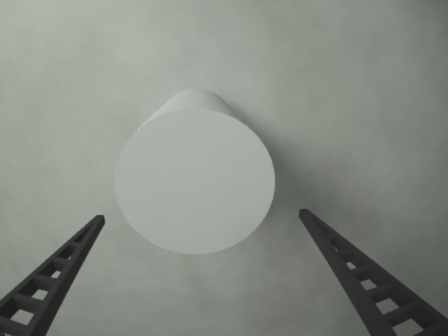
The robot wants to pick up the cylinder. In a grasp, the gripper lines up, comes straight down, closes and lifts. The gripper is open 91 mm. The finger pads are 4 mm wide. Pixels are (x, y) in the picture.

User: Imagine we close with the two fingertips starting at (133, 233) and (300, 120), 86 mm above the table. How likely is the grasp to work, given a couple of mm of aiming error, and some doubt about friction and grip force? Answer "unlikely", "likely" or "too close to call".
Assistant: too close to call
